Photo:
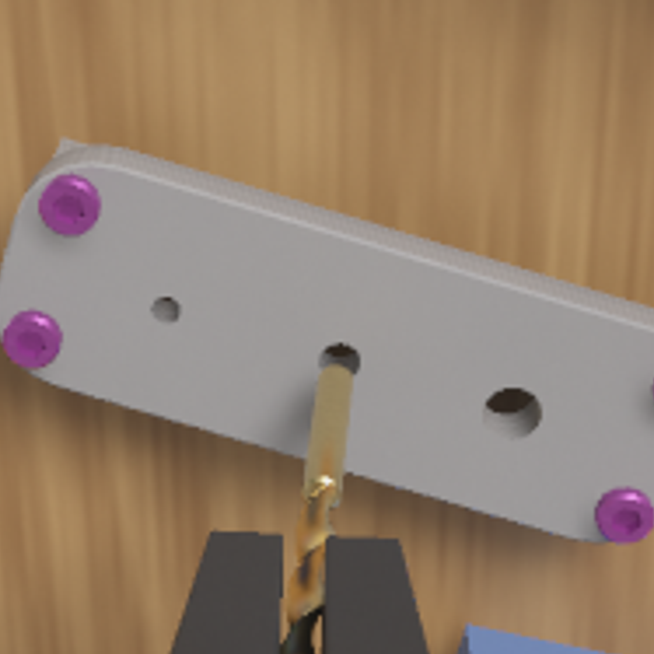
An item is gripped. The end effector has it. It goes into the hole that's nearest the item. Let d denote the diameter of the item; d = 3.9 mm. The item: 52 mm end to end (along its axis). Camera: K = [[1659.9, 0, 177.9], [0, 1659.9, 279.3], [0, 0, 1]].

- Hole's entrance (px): (339, 362)
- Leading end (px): (335, 379)
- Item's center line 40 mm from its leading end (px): (307, 599)
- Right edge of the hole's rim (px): (360, 362)
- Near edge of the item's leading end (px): (335, 363)
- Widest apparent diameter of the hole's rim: 42 px
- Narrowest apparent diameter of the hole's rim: 38 px
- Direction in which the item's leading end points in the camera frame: [0.15, -0.43, 0.89]
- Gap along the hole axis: 2.9 mm
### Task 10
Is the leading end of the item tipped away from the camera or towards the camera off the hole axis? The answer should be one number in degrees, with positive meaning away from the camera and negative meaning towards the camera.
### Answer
-1.8
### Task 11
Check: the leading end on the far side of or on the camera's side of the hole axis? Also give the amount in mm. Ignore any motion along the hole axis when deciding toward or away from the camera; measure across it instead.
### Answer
Far side, 0.6 mm
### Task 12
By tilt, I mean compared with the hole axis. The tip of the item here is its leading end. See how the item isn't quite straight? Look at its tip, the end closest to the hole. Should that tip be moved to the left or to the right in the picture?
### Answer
Left
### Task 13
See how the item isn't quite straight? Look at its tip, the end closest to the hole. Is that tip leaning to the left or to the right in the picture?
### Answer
Right
